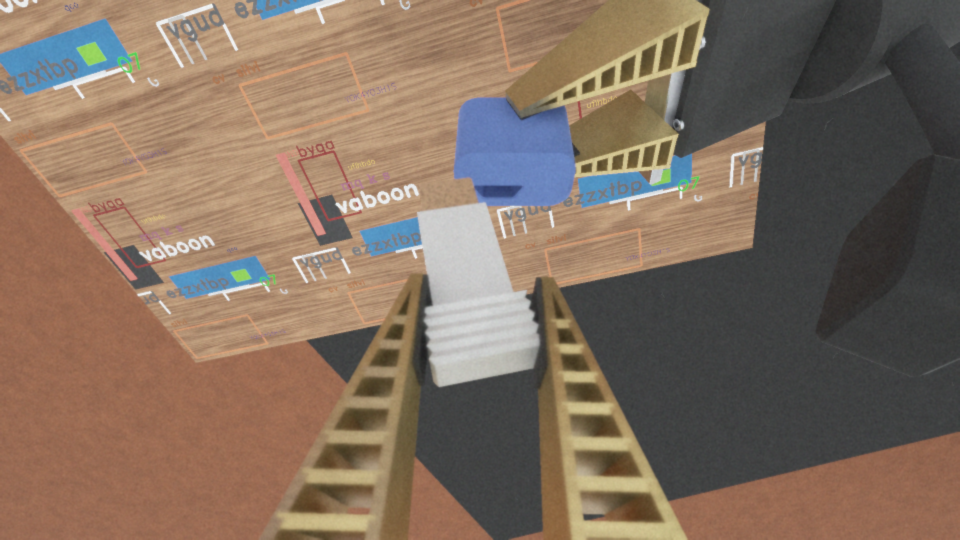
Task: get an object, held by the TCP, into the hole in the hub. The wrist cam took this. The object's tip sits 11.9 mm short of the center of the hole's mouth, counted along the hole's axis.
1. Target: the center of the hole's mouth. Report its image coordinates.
(497, 192)

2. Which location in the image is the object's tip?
(445, 186)

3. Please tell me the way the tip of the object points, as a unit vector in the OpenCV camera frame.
[-0.21, -0.79, 0.58]

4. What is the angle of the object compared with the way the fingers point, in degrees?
13°

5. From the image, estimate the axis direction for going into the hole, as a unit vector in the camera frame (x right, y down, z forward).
[0.02, -0.81, 0.59]

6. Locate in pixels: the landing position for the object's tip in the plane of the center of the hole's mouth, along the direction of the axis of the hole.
(447, 160)

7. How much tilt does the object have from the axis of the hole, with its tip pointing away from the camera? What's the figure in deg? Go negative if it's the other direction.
1

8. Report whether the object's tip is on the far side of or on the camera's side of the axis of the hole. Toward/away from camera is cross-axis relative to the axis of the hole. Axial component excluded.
Camera's side

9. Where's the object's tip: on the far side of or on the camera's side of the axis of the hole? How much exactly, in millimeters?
Camera's side, 12.5 mm

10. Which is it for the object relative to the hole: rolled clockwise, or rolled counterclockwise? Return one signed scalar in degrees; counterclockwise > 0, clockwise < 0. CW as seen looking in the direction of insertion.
-2

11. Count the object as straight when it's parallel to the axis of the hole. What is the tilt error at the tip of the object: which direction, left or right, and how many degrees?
Left, 13°

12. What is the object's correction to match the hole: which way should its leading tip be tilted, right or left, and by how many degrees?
Right, 13 degrees

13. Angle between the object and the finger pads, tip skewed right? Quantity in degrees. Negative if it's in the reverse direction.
-13
